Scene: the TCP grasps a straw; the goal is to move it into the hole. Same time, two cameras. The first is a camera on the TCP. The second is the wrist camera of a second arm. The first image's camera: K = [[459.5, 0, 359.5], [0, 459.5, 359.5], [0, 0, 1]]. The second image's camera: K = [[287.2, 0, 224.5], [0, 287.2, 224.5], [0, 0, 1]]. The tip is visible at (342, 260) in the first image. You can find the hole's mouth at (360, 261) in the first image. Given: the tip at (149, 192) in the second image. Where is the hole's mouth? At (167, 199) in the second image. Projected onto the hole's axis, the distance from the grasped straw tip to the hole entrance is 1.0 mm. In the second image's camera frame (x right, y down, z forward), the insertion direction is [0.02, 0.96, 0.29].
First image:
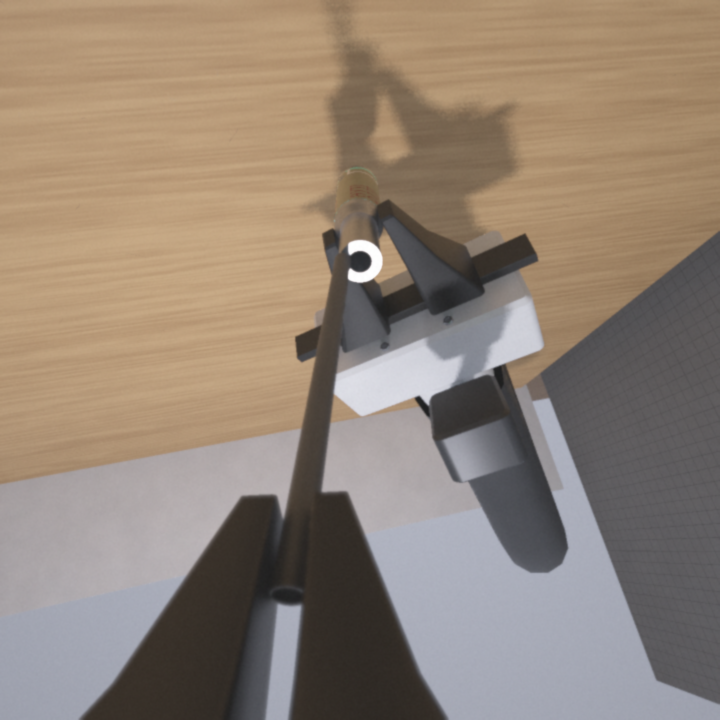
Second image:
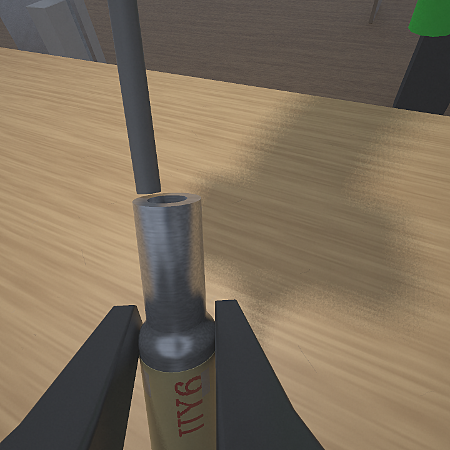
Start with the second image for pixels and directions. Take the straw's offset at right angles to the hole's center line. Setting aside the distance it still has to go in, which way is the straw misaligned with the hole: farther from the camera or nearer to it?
Farther
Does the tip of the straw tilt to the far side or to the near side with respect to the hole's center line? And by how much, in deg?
2 degrees to the near side
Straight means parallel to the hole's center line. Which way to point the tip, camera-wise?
Away from the camera.
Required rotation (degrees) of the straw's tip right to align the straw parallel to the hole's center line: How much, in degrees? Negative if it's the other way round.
-2
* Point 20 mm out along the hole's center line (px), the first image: (360, 287)
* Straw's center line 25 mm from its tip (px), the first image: (337, 292)
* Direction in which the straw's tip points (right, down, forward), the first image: [0.04, -0.59, 0.81]
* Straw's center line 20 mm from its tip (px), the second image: (136, 104)
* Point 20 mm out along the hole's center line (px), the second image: (160, 106)
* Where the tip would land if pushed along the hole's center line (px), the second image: (149, 196)
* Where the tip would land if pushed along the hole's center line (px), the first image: (342, 259)
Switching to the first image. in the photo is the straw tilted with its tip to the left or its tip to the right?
right
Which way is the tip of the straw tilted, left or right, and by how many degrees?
Right, 3 degrees
